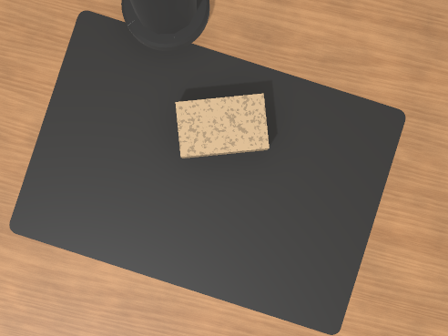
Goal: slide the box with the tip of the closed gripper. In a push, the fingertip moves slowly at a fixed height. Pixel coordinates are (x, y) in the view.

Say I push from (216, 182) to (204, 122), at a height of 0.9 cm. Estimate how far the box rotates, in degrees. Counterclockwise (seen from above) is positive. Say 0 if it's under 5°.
-36
